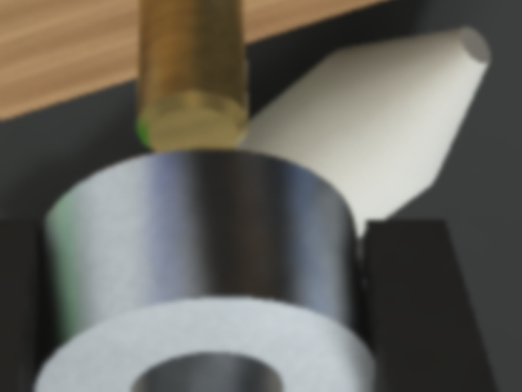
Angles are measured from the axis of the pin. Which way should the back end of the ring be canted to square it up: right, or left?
It should be canted left.
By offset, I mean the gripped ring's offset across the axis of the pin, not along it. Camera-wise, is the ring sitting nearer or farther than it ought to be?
nearer
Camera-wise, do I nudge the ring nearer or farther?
farther
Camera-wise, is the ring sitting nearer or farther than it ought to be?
nearer
